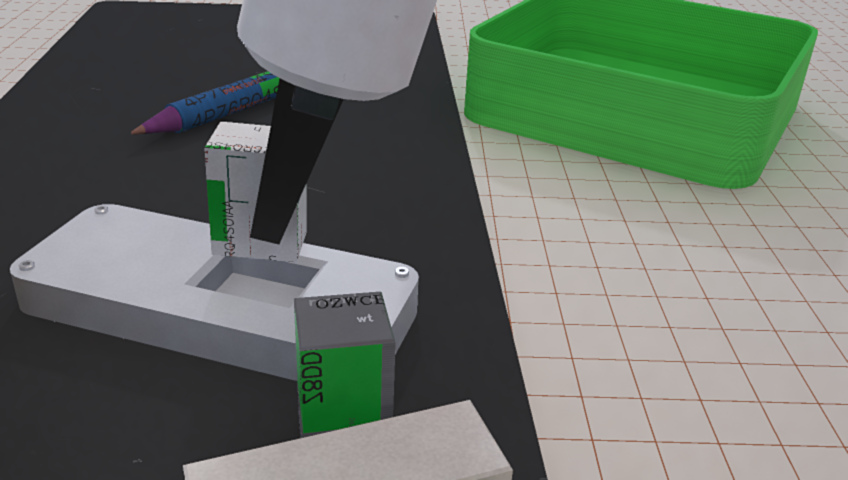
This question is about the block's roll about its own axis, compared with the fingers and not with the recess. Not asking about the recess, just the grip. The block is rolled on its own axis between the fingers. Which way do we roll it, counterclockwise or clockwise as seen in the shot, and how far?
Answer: Counterclockwise, 7°
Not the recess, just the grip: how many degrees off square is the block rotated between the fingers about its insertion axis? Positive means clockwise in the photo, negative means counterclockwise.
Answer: 7°
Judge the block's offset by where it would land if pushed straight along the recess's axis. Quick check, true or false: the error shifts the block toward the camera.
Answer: False
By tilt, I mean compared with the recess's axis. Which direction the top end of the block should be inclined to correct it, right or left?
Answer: It should be inclined to the left.
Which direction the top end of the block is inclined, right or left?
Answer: It is inclined to the right.
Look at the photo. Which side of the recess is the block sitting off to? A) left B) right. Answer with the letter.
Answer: B
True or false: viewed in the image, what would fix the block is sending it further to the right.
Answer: False
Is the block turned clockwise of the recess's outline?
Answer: No.
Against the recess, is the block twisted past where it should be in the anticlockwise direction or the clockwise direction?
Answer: anticlockwise
